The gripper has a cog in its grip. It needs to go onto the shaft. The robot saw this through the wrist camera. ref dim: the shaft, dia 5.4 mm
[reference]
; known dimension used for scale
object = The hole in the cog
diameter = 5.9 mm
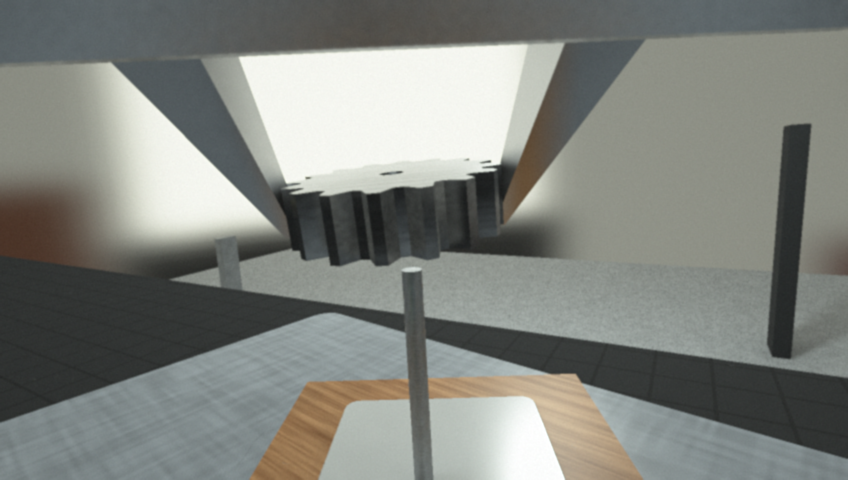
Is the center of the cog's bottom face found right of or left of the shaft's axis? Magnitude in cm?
Left, 0.28 cm
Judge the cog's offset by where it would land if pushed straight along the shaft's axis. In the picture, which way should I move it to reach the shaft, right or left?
right
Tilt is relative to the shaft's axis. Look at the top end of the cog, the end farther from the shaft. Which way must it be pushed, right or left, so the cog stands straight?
Right
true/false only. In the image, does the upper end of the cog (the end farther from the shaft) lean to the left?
true
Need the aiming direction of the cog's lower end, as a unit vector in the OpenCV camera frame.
[0.10, 0.96, 0.27]
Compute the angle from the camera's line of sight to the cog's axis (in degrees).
75 degrees
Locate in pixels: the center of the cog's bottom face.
(398, 230)
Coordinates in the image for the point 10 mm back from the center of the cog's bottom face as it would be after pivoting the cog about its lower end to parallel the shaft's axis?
(395, 190)
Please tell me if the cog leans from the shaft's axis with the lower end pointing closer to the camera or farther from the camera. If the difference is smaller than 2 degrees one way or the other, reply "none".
Farther
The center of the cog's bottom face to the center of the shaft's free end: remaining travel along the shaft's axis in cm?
1.10 cm
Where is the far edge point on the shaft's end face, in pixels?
(411, 267)
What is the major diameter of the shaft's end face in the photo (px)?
20 px
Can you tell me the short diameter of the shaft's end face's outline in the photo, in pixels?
5 px
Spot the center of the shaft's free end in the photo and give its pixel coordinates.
(411, 269)
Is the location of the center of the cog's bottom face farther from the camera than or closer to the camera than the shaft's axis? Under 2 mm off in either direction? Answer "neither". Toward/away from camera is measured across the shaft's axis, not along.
Closer
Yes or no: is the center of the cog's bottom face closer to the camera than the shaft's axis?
Yes
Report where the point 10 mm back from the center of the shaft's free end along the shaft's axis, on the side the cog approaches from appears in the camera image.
(409, 231)
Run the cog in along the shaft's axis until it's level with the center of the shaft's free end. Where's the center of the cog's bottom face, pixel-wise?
(401, 274)
